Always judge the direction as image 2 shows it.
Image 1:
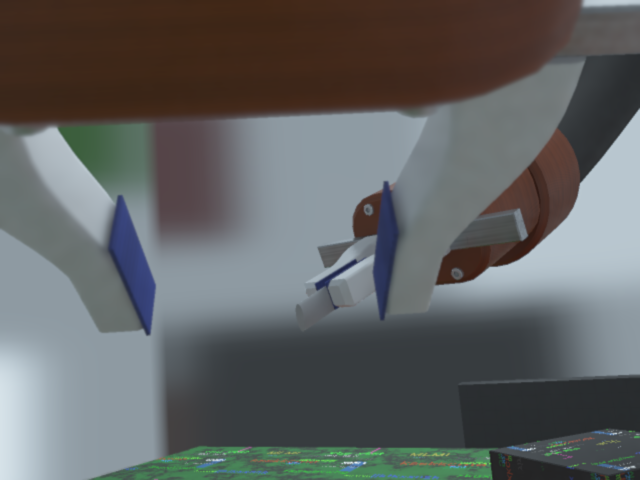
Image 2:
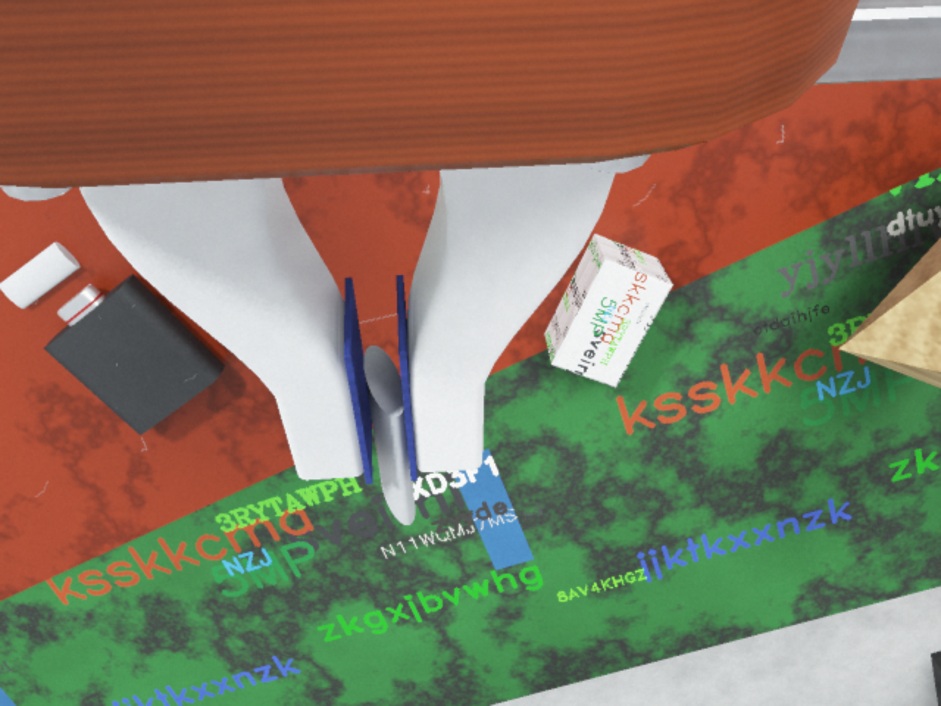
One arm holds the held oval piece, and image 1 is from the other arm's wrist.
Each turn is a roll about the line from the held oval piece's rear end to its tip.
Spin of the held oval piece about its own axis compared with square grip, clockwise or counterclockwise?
counterclockwise
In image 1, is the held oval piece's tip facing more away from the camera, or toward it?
toward
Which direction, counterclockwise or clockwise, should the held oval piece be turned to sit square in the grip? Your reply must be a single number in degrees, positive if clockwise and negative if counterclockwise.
+15
